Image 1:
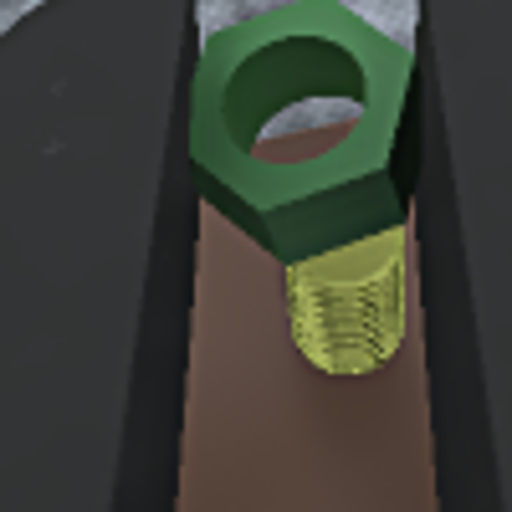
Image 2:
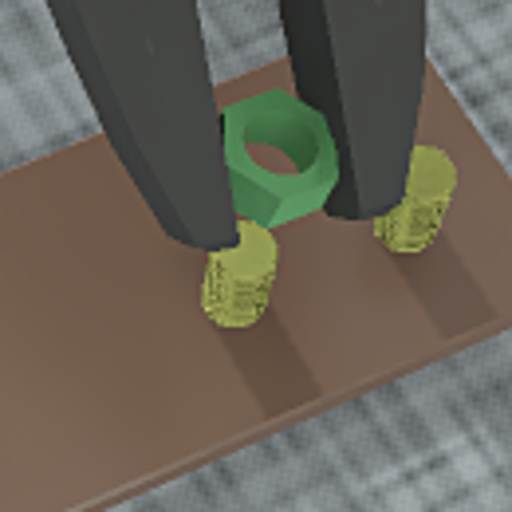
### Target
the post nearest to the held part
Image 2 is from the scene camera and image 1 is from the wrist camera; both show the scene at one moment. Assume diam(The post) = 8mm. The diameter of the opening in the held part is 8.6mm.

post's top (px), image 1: [343, 232]
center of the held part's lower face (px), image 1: [318, 158]
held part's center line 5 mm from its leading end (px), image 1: [300, 114]
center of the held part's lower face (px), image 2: [262, 175]
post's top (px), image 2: [245, 248]
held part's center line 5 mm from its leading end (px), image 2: [275, 151]
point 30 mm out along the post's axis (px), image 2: [276, 114]
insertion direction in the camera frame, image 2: [0.03, 0.48, 0.88]
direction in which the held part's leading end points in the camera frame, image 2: [-0.15, 0.50, 0.85]
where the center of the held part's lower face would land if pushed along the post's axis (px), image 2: [249, 231]
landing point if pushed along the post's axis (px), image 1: [325, 262]
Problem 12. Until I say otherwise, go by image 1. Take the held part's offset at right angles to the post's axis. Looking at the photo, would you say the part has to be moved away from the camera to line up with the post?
Yes
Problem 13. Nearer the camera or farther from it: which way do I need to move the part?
Farther from it.
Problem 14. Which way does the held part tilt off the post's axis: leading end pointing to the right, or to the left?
right
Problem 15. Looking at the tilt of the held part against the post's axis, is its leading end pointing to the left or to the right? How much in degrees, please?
10° right
